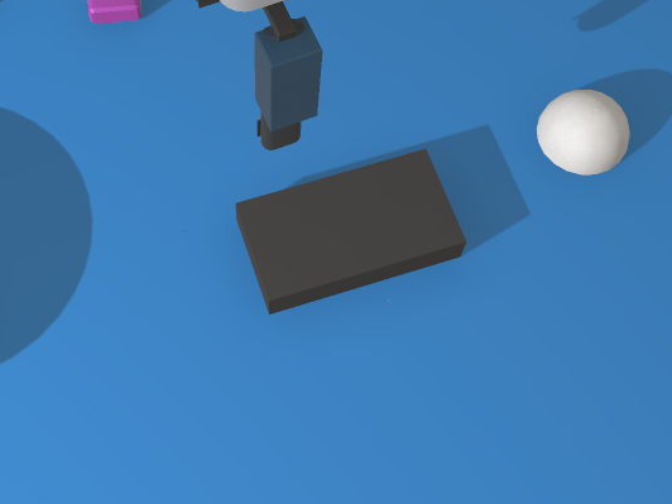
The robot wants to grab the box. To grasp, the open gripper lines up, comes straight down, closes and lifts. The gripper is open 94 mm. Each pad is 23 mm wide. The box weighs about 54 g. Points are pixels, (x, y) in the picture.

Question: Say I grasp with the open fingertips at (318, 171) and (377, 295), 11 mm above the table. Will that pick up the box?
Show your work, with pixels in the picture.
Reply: Way in: clear.
The fingers overlap it by 12 mm from their tips.
Width at the pads: 70 mm
Once gripped, the pads press on it head-on.
Weight: about 54 g
Center of mass: (348, 230), 1 mm horizontally from the middle of where it's gripped
The pads can hold that.
Answer: Yes
